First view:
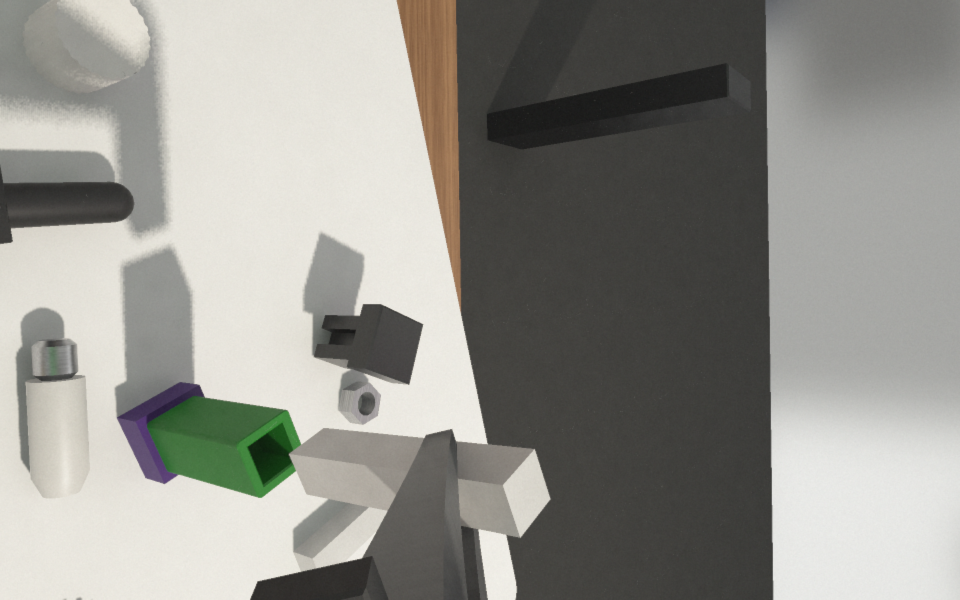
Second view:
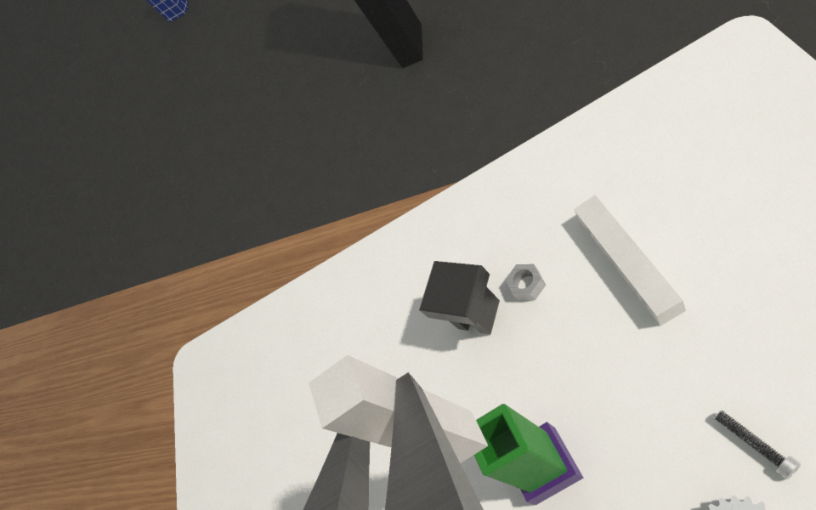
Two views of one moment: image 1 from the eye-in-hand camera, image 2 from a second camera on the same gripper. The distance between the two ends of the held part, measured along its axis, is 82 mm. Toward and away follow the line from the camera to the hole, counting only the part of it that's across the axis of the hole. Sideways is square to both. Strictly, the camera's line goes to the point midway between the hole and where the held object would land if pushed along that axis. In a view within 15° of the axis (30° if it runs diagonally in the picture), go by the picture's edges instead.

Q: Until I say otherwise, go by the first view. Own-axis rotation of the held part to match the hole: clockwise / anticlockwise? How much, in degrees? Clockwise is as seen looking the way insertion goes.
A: 0°
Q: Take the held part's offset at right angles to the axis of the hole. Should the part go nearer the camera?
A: No
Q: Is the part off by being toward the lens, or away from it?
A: Toward the lens, 5 mm.
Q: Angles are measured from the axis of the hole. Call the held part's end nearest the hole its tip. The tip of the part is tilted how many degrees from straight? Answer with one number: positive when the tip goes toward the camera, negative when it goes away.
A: -2°
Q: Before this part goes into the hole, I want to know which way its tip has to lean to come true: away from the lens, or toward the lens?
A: Toward the lens
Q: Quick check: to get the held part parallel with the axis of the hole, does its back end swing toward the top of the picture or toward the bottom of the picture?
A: down
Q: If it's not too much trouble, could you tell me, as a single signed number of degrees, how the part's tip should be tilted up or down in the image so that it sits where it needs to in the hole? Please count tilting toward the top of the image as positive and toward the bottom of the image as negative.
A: +2°
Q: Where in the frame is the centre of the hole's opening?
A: (274, 453)
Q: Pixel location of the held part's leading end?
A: (315, 460)
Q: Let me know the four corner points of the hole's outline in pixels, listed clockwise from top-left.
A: (248, 446), (283, 422), (297, 459), (264, 485)
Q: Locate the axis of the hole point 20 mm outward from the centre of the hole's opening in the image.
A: (311, 461)
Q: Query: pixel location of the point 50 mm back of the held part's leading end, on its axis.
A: (431, 478)
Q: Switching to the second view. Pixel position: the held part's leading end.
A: (464, 438)
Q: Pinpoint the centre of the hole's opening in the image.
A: (494, 438)
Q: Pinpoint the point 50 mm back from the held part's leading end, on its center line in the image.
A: (395, 412)
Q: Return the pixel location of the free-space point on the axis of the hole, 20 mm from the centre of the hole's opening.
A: (476, 429)
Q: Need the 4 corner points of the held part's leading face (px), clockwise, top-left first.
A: (441, 430), (471, 411), (488, 445), (456, 465)
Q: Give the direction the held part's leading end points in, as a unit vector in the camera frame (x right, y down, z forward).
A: [0.52, 0.40, 0.75]
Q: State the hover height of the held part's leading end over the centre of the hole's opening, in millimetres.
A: 28 mm
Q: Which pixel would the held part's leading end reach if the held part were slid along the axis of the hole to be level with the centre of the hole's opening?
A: (490, 450)
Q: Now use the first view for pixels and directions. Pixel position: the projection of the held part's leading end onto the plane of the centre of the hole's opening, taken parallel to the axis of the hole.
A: (262, 449)
